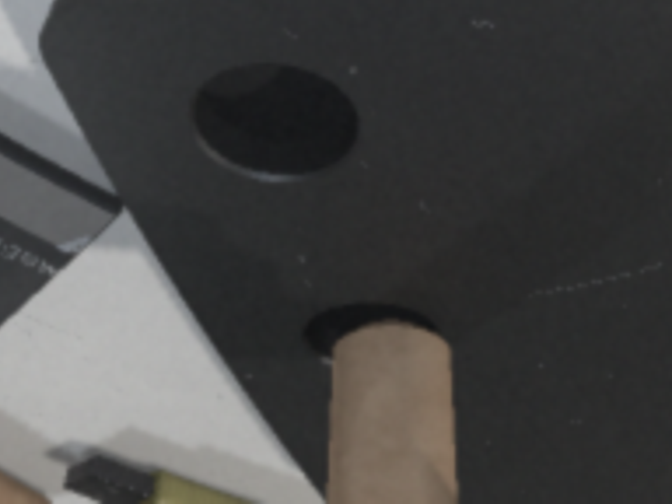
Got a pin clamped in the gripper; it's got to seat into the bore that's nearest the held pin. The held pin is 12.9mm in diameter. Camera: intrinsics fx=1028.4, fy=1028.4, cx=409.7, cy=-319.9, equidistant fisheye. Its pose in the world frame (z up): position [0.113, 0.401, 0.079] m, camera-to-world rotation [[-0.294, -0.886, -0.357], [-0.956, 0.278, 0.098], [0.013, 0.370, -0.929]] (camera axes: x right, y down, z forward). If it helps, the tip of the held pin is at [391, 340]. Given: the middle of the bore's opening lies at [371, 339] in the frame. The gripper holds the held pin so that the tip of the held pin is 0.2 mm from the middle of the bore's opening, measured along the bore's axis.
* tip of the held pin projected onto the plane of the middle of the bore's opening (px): [391, 339]
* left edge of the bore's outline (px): [305, 337]
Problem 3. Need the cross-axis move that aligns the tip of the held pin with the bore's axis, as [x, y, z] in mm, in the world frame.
[0.7, 2.2, 0.0]
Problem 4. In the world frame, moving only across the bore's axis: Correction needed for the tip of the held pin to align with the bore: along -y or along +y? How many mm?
+y, 2.2 mm
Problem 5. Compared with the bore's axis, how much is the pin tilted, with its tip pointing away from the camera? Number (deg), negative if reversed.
0
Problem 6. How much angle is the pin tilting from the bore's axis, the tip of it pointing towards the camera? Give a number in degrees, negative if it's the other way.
0
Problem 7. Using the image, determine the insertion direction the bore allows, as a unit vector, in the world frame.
[0.00, 0.00, -1.00]
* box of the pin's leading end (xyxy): [352, 320, 431, 359]
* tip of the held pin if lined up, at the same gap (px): [371, 340]
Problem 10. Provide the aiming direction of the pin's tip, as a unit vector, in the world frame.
[0.00, 0.00, -1.00]
